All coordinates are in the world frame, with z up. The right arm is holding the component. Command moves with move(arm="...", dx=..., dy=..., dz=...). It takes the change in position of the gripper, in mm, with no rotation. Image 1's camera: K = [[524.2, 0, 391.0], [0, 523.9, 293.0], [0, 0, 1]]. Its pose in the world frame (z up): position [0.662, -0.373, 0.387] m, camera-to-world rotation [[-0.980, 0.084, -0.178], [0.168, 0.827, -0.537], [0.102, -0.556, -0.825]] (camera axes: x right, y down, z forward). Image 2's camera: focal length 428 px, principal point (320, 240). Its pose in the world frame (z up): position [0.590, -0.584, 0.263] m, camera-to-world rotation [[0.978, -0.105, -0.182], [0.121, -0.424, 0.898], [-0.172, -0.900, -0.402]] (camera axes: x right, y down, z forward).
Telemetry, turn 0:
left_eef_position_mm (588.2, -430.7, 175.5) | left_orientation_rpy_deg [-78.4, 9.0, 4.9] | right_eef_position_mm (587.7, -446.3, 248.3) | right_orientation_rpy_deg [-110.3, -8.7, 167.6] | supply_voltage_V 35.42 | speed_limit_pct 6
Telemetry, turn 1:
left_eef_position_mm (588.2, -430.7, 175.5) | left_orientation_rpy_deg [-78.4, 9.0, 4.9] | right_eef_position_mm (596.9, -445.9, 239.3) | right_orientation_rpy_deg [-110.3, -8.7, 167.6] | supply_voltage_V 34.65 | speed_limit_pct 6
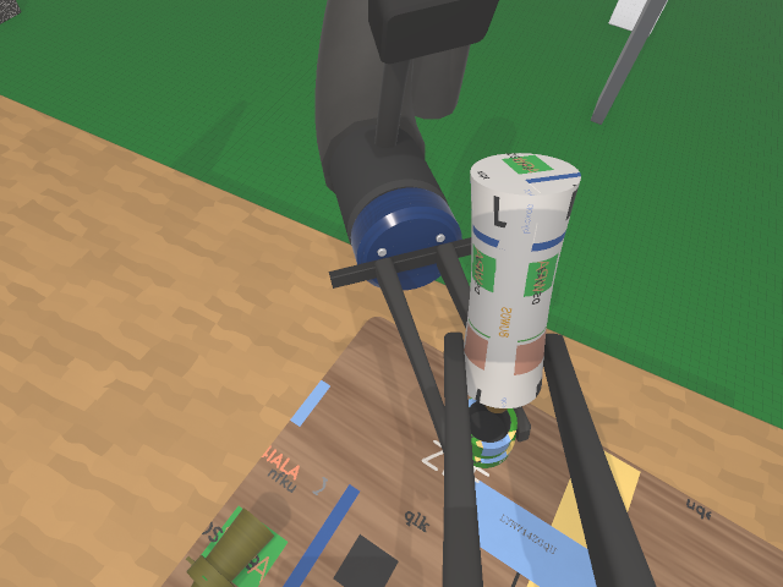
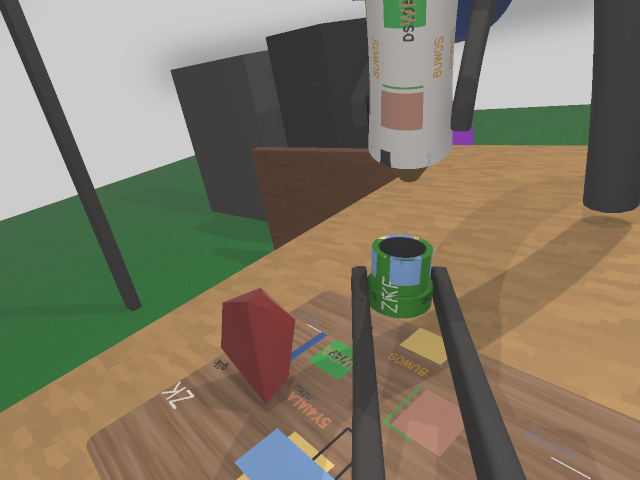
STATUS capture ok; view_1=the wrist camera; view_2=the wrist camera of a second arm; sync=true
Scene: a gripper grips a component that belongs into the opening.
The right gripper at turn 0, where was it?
(587.7, -446.3, 248.3)
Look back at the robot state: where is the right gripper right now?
(596.9, -445.9, 239.3)
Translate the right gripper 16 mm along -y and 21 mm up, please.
move(arm="right", dx=0.0, dy=-16.0, dz=21.0)
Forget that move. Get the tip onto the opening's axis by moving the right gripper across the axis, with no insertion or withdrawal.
move(arm="right", dx=-0.9, dy=-3.6, dz=0.1)
